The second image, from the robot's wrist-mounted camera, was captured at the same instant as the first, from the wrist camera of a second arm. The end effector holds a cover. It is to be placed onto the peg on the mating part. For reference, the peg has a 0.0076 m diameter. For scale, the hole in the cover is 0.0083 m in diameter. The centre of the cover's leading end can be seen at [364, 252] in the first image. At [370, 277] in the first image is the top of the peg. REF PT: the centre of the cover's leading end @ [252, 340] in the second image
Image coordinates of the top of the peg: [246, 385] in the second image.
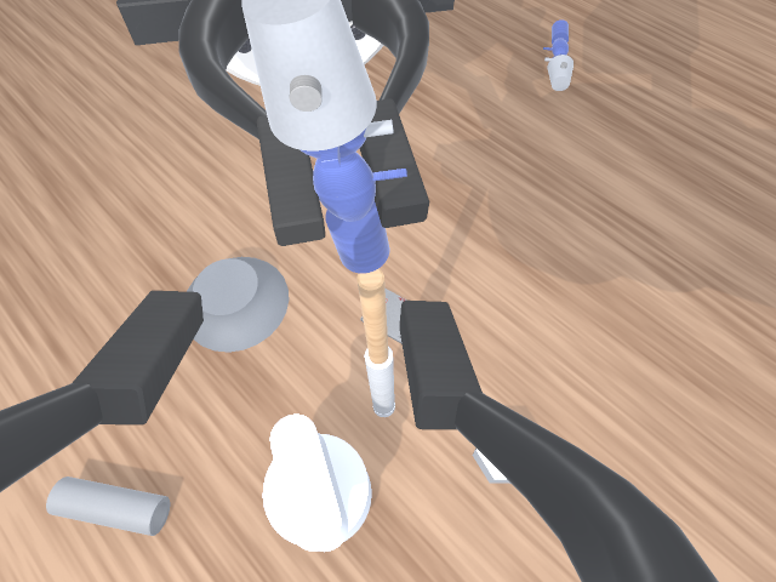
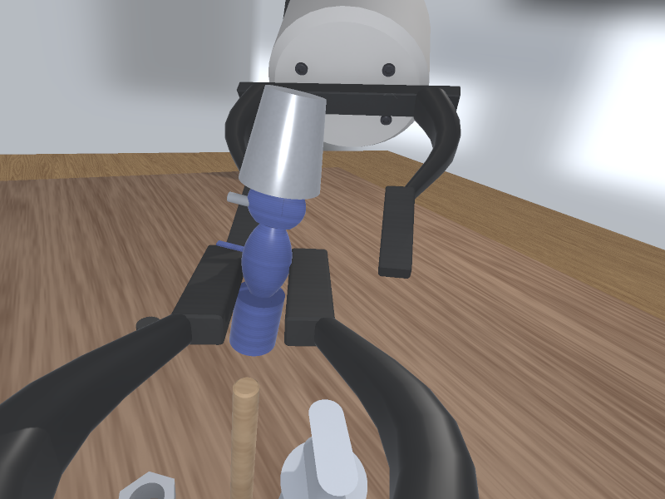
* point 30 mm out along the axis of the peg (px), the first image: [363, 210]
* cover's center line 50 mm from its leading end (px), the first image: [315, 86]
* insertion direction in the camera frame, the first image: [0.02, 0.47, 0.88]
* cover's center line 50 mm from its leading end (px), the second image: [283, 164]
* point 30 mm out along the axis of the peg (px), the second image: [250, 299]
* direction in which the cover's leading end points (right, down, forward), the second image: [-0.22, 0.88, 0.42]
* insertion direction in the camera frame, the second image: [-0.13, 0.90, 0.42]
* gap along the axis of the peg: 15.4 mm
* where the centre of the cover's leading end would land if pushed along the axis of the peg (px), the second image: [250, 381]
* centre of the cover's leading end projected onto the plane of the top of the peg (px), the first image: [368, 282]
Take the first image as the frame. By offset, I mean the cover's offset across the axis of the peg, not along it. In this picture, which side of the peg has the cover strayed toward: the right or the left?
It has strayed toward the left.
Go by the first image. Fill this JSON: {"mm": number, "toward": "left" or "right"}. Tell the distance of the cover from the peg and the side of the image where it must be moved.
{"mm": 0.8, "toward": "right"}
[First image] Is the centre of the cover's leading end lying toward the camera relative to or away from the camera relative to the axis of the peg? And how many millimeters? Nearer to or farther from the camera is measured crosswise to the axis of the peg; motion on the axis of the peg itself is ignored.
toward, 1.6 mm
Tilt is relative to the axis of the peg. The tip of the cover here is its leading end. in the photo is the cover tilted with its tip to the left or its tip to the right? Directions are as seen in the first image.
right
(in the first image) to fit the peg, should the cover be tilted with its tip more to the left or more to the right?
left
